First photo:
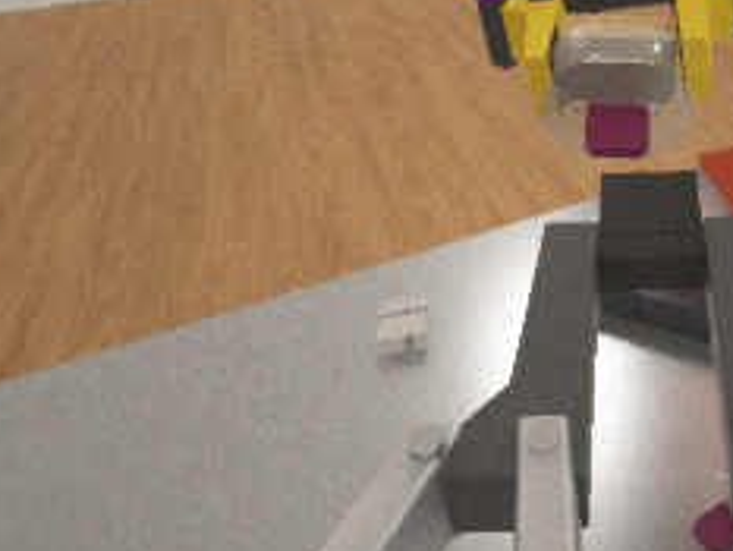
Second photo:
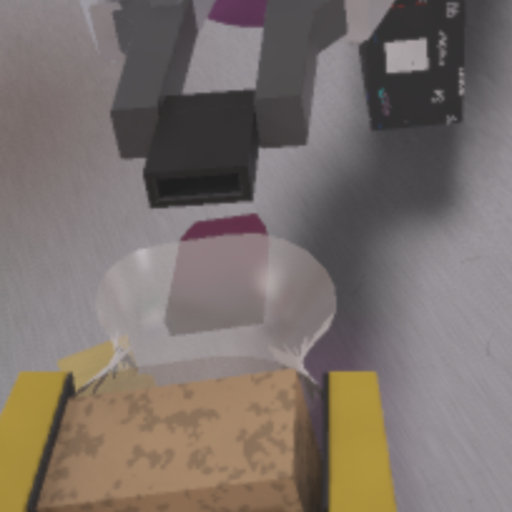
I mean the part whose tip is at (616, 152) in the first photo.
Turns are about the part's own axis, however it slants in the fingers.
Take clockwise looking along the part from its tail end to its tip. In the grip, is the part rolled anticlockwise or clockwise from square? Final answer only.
anticlockwise
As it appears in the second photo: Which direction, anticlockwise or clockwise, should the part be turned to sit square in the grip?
clockwise
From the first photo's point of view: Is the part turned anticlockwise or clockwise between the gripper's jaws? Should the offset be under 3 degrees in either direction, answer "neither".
clockwise
